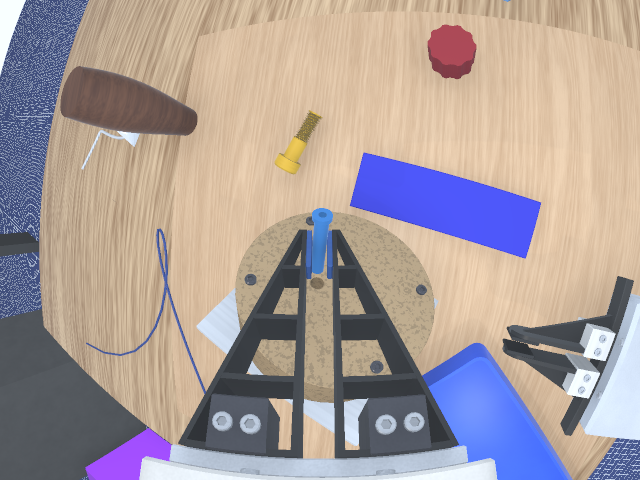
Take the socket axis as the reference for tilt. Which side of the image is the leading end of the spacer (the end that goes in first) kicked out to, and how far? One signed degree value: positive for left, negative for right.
-5.8°

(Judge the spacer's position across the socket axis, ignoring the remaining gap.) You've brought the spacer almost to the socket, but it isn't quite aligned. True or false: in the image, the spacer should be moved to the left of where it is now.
False

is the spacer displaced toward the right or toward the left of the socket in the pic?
toward the left

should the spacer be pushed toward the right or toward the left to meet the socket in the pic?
toward the right

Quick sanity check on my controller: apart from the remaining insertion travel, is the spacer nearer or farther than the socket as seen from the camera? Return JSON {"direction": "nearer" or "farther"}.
{"direction": "nearer"}

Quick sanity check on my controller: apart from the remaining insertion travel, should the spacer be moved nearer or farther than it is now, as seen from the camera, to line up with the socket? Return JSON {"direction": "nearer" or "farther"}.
{"direction": "farther"}

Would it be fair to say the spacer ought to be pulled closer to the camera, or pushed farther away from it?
pushed

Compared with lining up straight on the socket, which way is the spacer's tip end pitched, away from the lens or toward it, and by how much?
Toward the lens, 4.7°
